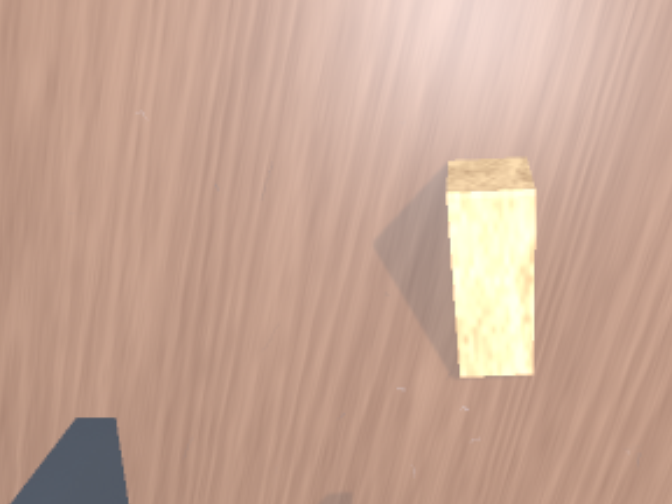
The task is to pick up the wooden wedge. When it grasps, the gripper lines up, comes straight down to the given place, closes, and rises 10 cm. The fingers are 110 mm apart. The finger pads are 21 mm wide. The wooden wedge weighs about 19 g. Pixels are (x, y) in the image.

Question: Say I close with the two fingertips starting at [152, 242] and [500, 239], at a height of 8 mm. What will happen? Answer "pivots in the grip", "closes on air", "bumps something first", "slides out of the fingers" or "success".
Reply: bumps something first
